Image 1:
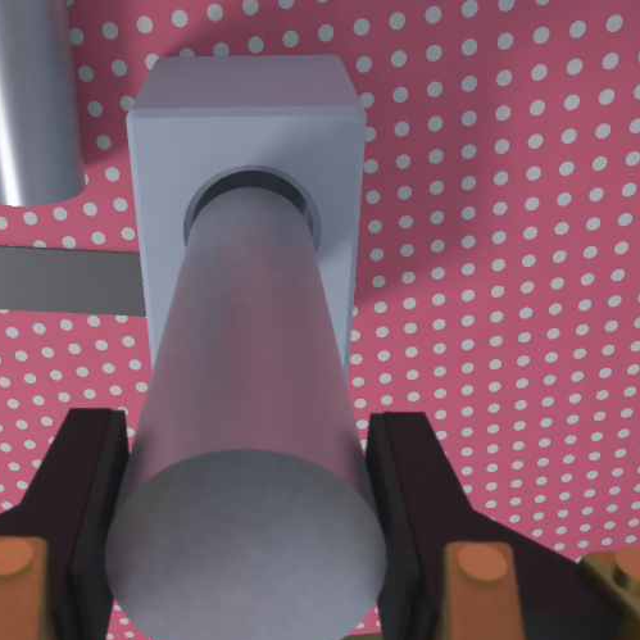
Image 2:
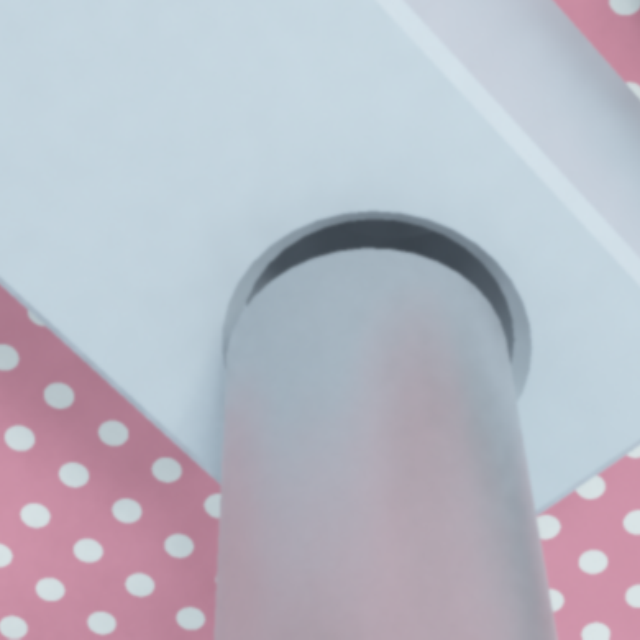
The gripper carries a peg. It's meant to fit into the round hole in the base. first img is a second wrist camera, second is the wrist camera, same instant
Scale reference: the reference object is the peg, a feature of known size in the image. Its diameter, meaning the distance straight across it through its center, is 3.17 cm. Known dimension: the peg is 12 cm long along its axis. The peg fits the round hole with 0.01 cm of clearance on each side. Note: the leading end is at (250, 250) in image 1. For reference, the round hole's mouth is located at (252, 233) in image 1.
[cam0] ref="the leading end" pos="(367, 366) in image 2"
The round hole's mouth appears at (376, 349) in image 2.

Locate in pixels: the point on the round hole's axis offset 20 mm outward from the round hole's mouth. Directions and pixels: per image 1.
(251, 266)
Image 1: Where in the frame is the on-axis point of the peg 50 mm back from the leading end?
(249, 326)
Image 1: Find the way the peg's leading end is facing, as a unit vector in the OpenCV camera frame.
[0.00, -0.46, 0.89]
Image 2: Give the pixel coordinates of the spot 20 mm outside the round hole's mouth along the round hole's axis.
(370, 446)
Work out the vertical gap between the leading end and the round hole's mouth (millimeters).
6 mm
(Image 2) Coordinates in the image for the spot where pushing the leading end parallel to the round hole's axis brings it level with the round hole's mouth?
(369, 337)
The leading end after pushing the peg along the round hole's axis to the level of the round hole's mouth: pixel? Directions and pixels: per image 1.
(250, 239)
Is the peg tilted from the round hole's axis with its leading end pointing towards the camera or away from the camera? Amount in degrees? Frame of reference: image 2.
Towards, 4.9°
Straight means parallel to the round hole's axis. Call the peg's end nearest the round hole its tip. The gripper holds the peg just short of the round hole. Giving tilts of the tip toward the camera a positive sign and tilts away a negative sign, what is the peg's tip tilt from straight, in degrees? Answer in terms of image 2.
+4.9°
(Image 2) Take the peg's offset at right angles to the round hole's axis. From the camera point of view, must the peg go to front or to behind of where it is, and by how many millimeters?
To behind, 2 mm
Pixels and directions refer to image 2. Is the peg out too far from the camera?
No
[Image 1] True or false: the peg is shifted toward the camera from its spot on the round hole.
False
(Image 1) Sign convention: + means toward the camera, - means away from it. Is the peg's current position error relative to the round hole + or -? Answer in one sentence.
The error is -.
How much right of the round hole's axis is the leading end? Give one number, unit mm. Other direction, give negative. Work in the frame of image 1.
0
